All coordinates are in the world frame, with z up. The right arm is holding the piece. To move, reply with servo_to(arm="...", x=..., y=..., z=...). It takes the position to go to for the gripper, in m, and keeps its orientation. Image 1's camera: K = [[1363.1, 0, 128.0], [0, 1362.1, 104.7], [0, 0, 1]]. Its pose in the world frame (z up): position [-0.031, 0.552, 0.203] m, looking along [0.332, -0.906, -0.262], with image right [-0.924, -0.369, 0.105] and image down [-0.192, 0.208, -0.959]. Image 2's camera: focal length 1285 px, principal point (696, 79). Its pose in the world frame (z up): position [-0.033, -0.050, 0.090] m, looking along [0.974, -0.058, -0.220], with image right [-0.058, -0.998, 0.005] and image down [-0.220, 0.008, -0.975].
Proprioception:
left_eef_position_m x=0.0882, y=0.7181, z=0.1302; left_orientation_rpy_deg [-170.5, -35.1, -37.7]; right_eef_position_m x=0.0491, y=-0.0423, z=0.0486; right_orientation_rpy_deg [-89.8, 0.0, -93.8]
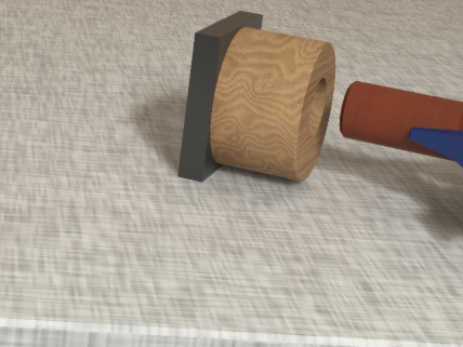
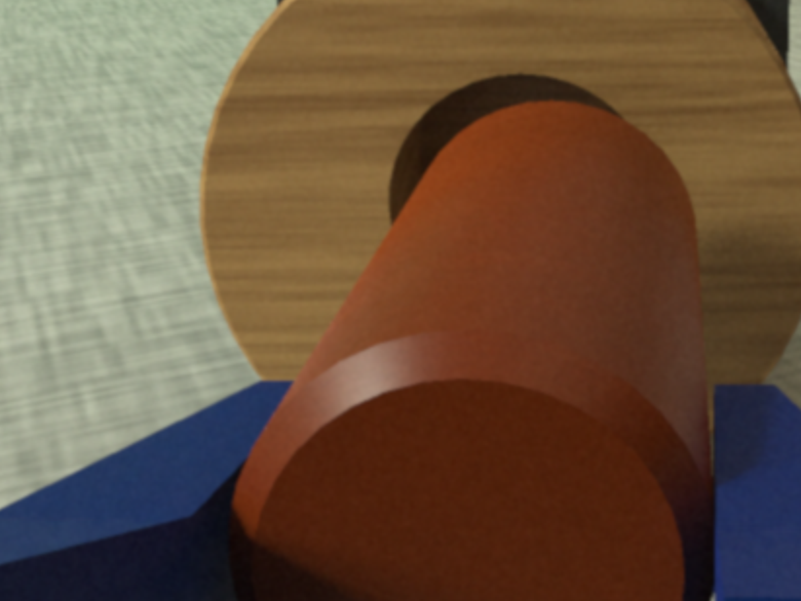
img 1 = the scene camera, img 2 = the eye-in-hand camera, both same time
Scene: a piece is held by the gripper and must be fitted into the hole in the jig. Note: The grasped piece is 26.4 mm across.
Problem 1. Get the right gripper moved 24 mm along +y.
servo_to(arm="right", x=0.0491, y=-0.0183, z=0.0486)
